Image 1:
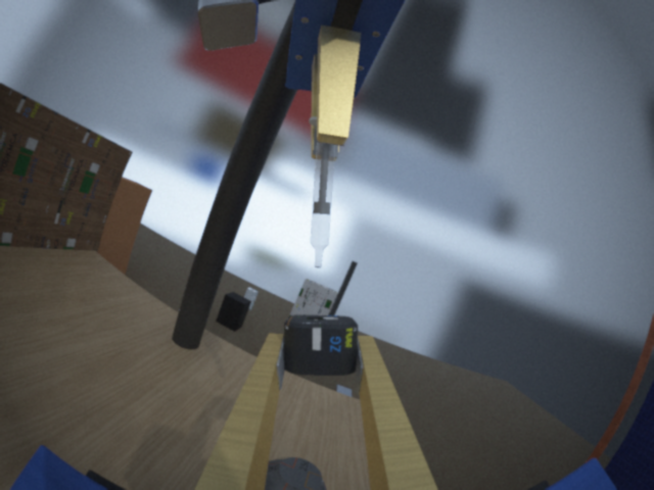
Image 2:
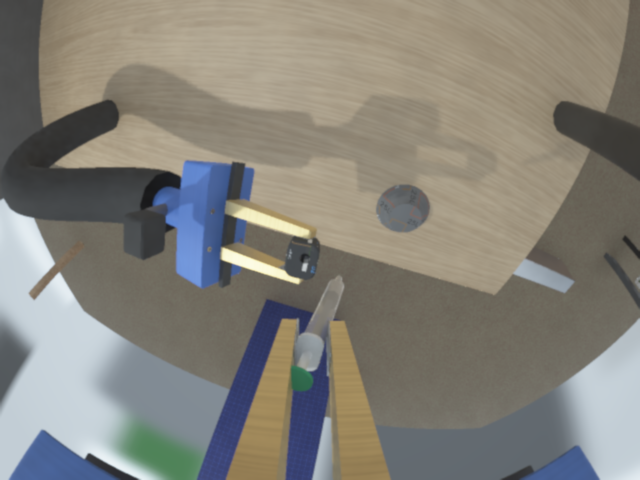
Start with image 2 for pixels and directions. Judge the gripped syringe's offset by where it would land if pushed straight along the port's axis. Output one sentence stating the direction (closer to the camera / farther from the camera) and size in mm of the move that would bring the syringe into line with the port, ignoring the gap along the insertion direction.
Move it 4.5 mm closer to the camera.
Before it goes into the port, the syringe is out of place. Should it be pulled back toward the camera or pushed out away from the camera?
Pulled back
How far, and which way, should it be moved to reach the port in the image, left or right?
24.0 mm left
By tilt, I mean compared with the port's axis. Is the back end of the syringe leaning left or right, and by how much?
Left, 12°
